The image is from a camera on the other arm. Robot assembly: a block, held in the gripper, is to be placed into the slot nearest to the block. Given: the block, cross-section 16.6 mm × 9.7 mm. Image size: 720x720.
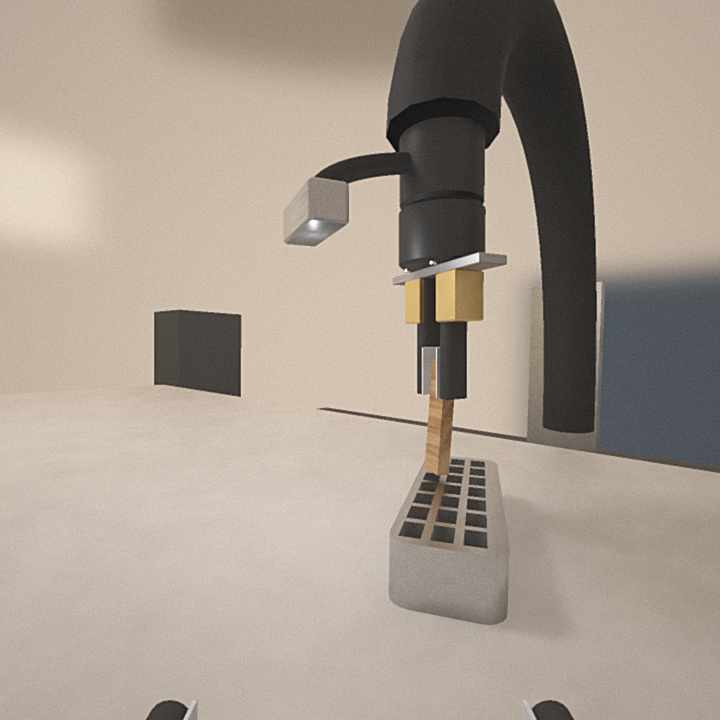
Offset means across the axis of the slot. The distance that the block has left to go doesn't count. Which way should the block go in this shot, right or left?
It should go left.

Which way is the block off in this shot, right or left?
It's off to the right.

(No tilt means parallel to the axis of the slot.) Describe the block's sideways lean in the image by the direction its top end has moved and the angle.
Right, 3°
